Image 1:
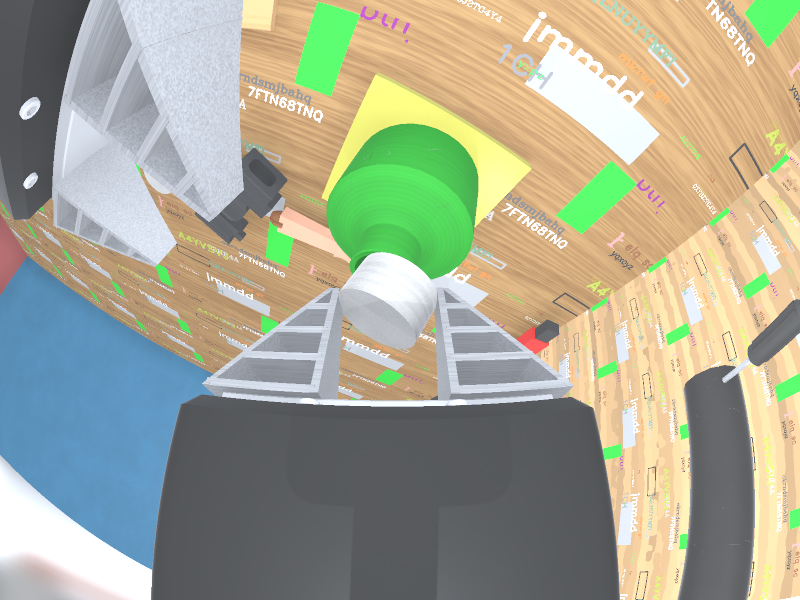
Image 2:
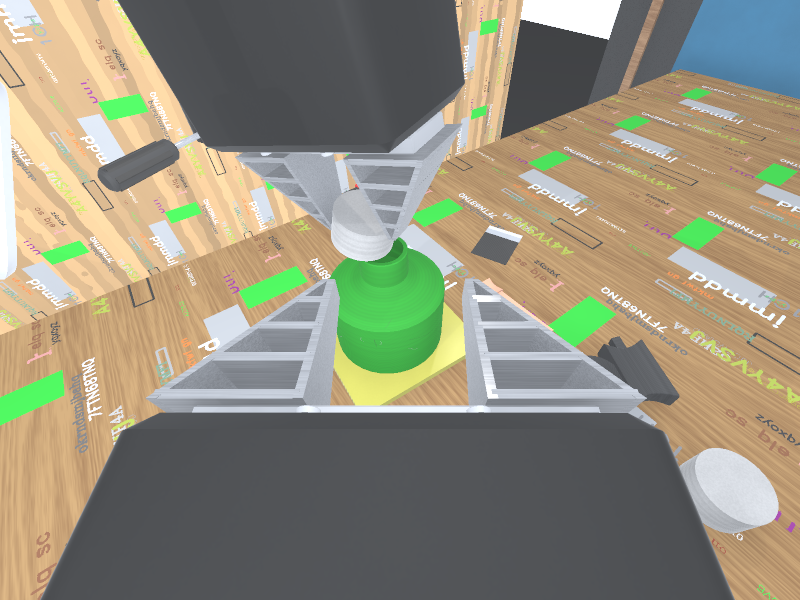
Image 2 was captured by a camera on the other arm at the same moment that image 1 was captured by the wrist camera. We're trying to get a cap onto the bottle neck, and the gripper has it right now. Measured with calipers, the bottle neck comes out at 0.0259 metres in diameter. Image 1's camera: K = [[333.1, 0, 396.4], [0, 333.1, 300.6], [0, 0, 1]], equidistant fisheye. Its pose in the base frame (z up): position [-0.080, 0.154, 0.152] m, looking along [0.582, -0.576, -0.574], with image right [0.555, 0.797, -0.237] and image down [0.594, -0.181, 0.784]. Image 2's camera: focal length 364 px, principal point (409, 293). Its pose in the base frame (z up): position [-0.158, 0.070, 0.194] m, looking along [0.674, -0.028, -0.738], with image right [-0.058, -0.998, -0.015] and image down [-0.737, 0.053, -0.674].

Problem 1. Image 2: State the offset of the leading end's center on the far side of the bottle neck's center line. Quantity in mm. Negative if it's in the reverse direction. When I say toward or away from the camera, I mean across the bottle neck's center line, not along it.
2.6
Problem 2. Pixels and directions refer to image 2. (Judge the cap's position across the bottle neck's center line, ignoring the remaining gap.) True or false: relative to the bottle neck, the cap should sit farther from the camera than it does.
False
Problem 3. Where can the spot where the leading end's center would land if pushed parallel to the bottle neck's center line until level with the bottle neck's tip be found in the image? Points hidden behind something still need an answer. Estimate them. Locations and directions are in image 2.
(363, 247)
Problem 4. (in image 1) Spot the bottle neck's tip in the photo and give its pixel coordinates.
(380, 274)
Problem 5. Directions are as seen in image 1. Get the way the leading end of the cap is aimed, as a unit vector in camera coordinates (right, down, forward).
[0.48, -0.73, 0.49]
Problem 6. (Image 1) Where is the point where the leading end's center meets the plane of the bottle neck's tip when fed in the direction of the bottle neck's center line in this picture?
(403, 271)
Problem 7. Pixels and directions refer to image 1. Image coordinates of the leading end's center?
(399, 284)
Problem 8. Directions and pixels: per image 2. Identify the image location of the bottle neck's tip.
(382, 248)
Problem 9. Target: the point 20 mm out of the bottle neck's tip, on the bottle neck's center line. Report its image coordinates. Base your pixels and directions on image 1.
(365, 316)
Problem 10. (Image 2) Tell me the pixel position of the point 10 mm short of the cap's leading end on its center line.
(365, 223)
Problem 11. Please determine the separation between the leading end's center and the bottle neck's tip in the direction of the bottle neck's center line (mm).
6.2 mm
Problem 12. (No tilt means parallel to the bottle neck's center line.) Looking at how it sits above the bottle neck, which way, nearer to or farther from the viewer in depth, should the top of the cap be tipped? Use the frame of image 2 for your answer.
Away from the viewer
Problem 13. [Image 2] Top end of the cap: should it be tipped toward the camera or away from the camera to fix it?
away
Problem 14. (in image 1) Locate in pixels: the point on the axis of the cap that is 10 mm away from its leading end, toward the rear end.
(385, 304)
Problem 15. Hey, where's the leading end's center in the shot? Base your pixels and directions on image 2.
(362, 237)
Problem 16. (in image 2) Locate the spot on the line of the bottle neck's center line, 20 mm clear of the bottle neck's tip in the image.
(379, 216)
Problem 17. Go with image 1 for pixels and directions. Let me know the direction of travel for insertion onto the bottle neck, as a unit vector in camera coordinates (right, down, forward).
[0.24, -0.78, 0.57]
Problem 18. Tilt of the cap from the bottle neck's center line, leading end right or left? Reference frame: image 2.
left
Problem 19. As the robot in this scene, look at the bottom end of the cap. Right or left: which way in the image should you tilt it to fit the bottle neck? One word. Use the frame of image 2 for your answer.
right
